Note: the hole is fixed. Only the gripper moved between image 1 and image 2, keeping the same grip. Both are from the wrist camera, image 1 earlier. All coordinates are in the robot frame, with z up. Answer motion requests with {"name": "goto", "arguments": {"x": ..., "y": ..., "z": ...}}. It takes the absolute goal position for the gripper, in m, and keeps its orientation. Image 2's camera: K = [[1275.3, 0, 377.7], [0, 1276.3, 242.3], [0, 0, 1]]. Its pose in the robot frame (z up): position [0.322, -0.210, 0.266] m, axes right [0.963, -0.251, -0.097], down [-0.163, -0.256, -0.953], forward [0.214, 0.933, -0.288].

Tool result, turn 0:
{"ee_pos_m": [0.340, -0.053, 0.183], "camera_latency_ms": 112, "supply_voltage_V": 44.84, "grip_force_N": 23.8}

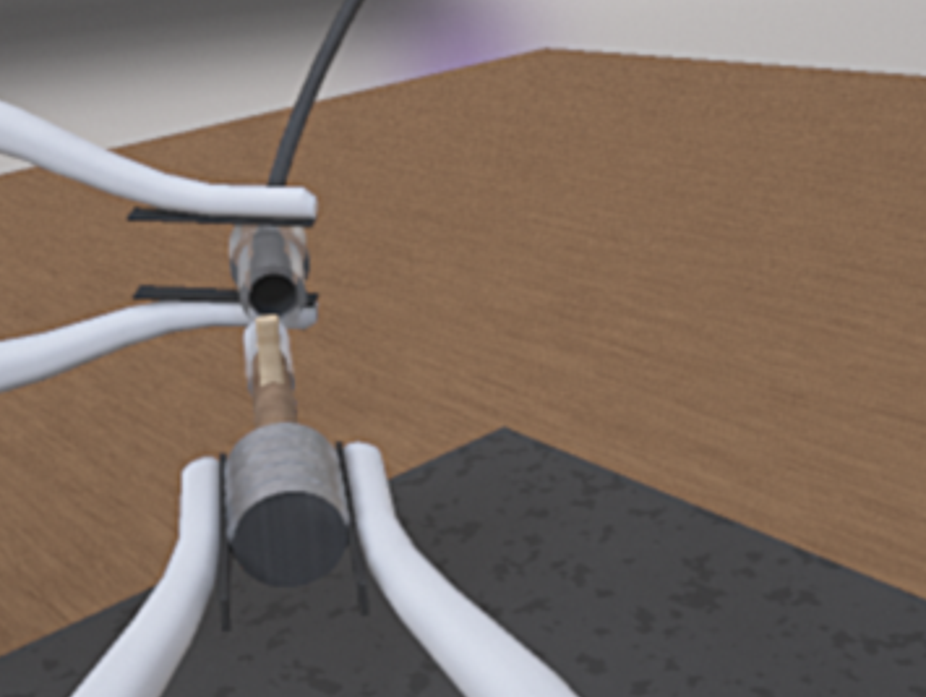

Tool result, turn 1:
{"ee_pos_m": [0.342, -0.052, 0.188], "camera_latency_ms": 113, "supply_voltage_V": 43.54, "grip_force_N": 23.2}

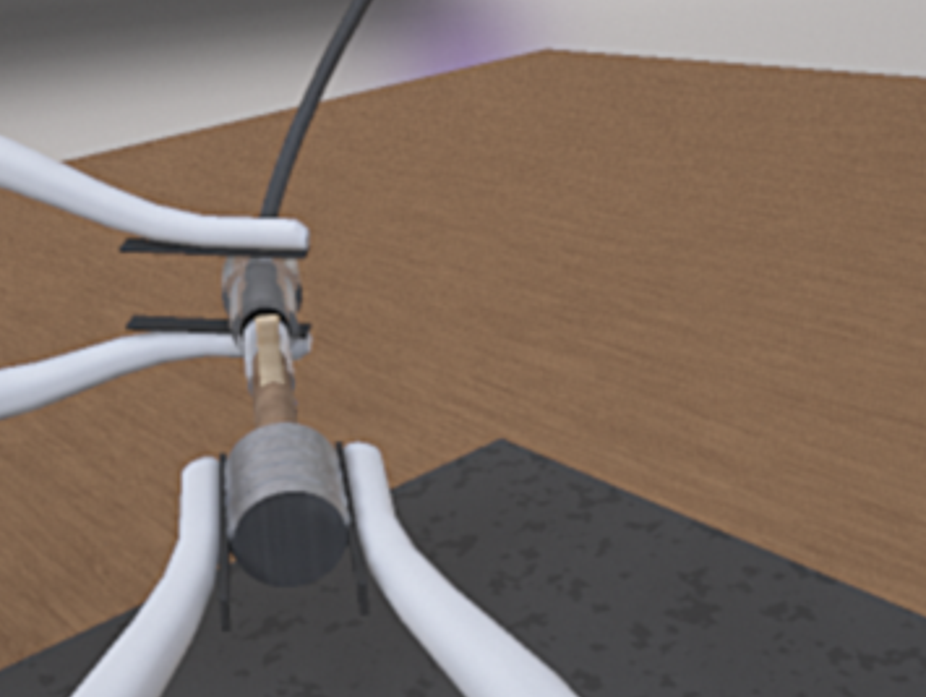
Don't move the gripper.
{"name": "goto", "arguments": {"x": 0.342, "y": -0.052, "z": 0.188}}
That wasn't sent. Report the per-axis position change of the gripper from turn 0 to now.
[0.002, 0.001, 0.005]
